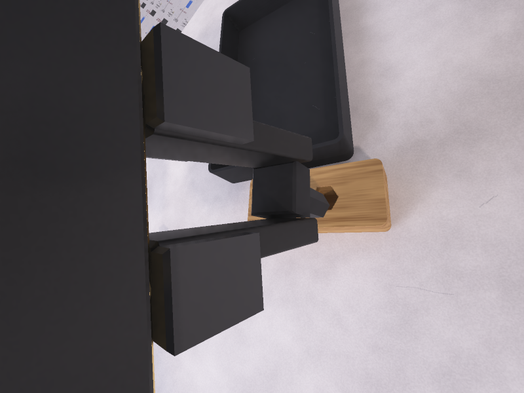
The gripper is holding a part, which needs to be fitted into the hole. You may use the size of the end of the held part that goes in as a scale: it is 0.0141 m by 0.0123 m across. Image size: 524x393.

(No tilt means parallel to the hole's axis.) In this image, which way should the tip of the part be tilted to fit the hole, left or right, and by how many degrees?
Left, 3 degrees

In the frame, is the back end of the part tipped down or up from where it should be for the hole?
down

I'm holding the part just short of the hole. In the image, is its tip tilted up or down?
Up

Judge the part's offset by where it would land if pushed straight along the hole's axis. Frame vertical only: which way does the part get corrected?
Toward the top
